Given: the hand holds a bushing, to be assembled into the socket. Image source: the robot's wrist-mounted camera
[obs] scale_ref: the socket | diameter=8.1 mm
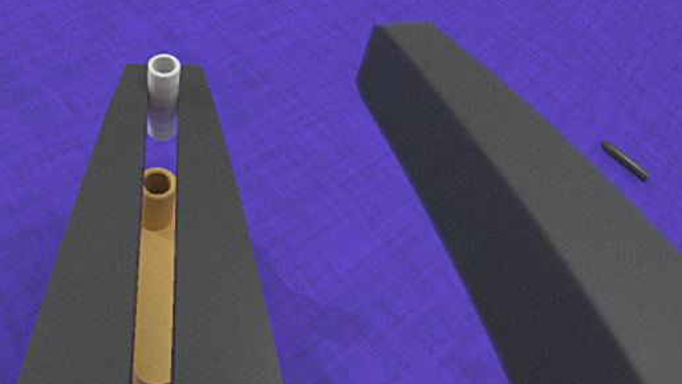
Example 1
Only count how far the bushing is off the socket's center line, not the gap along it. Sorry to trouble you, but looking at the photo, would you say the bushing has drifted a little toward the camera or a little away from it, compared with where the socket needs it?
away
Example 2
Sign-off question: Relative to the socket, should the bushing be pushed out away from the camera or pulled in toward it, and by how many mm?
In toward the camera, 2.5 mm
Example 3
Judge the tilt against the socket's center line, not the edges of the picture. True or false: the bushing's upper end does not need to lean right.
false
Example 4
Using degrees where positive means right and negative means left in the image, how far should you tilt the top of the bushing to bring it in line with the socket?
2°
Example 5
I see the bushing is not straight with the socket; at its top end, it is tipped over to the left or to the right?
It is tipped to the left.
